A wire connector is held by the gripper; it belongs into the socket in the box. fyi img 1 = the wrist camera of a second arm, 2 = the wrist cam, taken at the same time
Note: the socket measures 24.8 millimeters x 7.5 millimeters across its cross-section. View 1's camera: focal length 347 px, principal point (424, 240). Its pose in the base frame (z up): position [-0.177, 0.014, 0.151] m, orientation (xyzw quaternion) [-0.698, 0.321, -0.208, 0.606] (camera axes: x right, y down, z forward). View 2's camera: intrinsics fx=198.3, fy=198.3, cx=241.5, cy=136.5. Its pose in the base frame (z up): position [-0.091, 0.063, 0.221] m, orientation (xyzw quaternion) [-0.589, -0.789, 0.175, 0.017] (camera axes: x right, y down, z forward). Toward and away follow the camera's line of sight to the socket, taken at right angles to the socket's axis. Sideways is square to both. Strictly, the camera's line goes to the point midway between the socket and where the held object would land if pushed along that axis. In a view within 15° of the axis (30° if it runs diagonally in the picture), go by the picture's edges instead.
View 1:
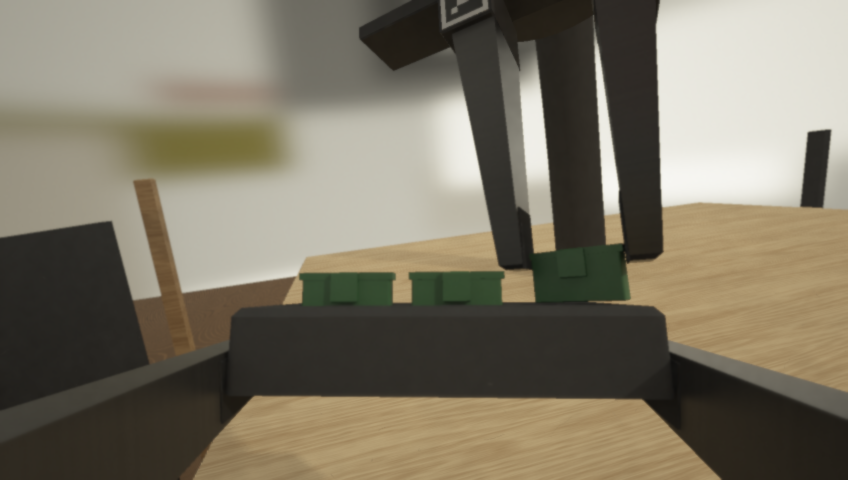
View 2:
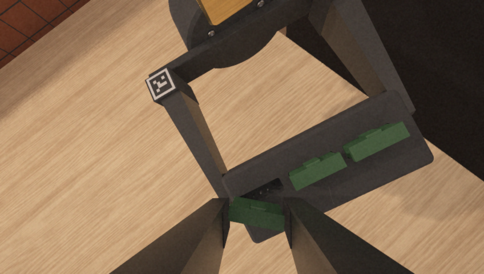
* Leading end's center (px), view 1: (580, 301)
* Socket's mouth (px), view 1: (567, 304)
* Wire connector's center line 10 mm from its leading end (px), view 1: (576, 265)
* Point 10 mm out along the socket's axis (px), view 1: (565, 266)
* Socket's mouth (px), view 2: (260, 194)
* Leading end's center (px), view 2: (255, 206)
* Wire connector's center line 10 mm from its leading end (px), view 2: (256, 214)
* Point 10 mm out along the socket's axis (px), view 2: (260, 200)
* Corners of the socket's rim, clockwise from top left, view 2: (236, 198), (278, 177), (285, 190), (243, 210)
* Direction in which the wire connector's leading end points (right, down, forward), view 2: [0.06, -0.01, 1.00]
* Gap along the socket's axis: 0.6 mm
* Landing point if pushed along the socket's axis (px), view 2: (255, 206)
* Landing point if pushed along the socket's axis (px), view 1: (580, 303)

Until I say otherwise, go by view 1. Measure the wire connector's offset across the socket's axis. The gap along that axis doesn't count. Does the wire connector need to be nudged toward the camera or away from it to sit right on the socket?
Toward it

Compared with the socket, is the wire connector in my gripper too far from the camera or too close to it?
It's too far from the camera.

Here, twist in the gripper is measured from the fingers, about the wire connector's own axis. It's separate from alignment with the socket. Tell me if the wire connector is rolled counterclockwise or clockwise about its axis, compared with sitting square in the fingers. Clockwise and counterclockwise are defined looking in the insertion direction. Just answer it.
Clockwise

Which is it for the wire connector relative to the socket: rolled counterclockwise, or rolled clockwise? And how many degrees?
Clockwise, 38°

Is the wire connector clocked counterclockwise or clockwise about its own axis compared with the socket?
Clockwise

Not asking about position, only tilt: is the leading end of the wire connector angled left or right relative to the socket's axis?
Right

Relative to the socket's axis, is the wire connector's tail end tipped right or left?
Left

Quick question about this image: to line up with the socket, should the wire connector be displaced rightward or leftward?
It should be displaced leftward.

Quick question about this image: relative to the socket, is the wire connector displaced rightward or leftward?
It's displaced rightward.
